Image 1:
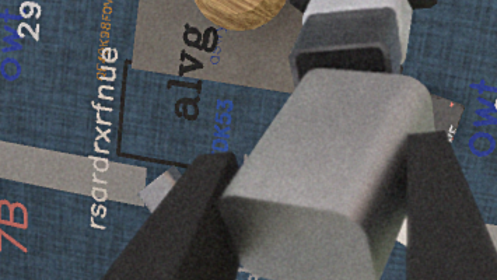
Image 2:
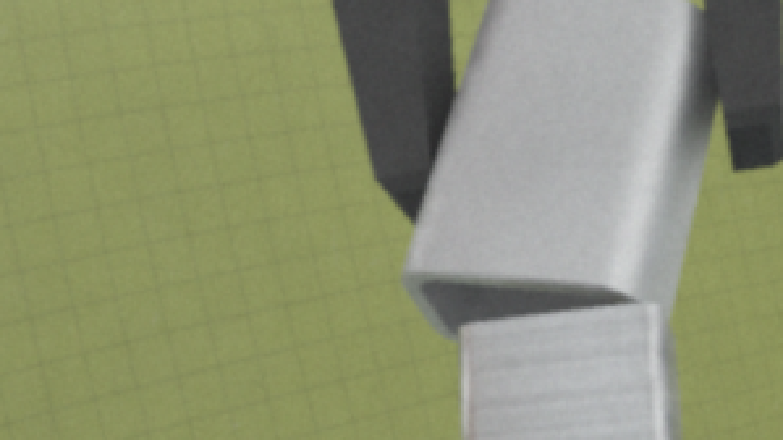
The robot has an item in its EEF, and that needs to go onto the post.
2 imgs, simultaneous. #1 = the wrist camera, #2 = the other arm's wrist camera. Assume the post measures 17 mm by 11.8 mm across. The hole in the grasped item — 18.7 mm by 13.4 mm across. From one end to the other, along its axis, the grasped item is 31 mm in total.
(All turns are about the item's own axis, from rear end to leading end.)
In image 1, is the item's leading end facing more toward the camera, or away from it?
Away
